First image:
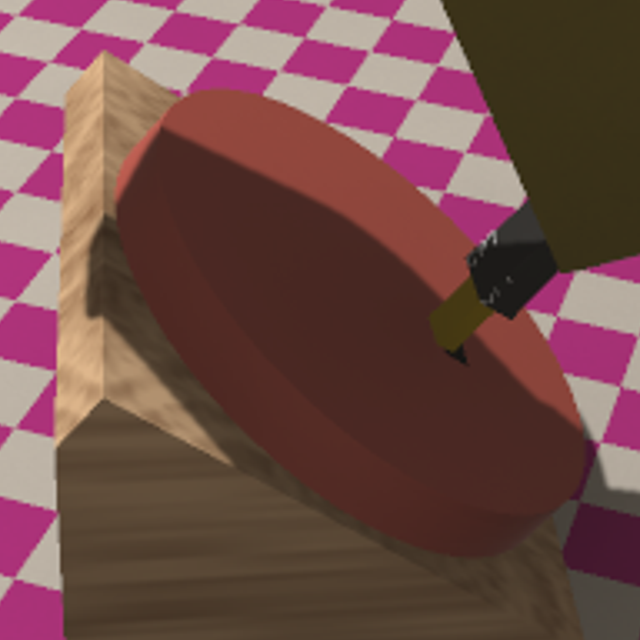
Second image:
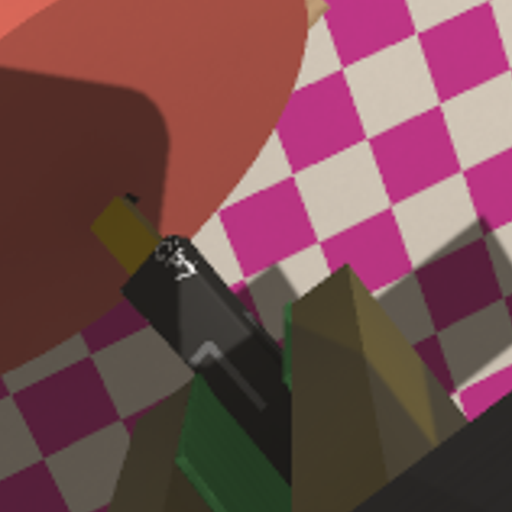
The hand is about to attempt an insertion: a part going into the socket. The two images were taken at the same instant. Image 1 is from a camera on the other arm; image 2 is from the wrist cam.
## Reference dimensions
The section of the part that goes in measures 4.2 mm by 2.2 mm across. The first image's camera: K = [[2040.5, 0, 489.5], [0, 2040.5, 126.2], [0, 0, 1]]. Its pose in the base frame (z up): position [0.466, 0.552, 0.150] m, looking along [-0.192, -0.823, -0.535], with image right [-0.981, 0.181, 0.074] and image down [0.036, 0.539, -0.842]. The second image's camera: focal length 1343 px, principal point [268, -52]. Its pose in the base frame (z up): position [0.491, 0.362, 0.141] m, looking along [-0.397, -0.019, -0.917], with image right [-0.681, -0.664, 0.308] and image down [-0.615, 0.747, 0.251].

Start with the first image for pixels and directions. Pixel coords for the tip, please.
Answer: [440, 334]
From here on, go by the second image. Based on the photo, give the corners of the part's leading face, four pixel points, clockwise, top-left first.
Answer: [116, 195], [127, 197], [100, 228], [89, 227]
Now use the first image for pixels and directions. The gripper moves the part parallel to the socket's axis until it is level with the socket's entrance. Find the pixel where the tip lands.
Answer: [438, 335]
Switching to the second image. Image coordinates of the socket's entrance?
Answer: [116, 214]
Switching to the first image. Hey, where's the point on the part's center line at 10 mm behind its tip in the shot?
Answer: [505, 271]
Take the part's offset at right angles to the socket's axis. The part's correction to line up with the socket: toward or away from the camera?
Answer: Away
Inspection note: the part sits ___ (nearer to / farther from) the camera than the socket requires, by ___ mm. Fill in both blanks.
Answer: Nearer to, 1 mm
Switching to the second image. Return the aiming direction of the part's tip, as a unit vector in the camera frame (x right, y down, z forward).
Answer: [-0.65, -0.59, 0.47]
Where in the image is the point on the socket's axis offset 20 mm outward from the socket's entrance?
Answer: [243, 358]
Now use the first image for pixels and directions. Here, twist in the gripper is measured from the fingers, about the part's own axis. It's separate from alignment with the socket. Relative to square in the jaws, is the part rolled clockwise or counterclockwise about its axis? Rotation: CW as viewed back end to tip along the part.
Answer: Counterclockwise
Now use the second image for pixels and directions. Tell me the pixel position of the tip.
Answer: [108, 212]
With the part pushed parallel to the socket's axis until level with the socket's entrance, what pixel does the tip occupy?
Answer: [107, 211]
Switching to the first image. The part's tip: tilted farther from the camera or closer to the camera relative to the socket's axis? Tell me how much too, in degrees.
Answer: 0 deg
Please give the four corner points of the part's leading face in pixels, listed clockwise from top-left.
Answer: [427, 316], [443, 325], [452, 352], [436, 344]
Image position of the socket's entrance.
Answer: [453, 344]
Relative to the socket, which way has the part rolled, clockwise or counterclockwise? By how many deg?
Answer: Counterclockwise, 6 deg
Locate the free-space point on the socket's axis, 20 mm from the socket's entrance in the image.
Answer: [584, 215]
